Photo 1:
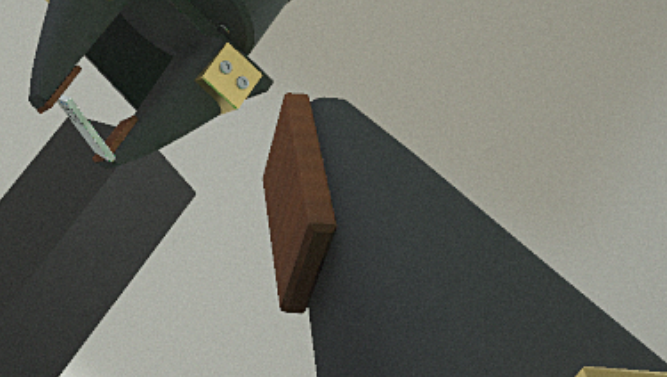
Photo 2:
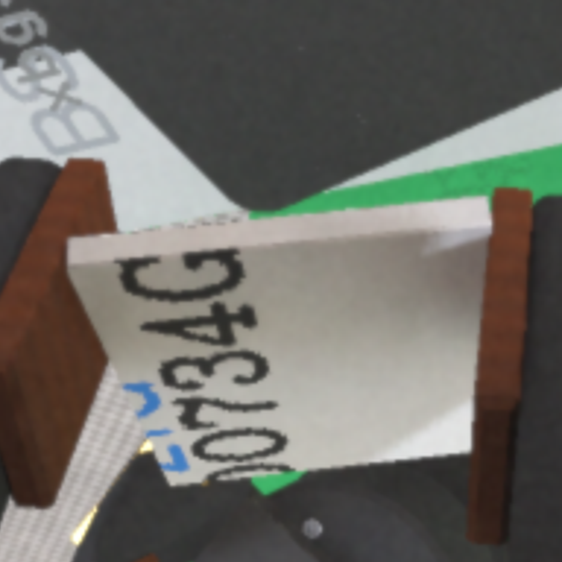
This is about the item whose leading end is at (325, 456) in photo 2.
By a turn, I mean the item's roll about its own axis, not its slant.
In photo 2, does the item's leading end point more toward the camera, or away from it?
away

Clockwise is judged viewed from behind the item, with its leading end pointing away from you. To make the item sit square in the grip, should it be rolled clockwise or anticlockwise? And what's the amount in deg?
clockwise, 12°

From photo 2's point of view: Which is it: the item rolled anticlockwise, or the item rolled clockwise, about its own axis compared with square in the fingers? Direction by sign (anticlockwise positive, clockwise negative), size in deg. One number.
12

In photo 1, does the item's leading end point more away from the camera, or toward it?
toward
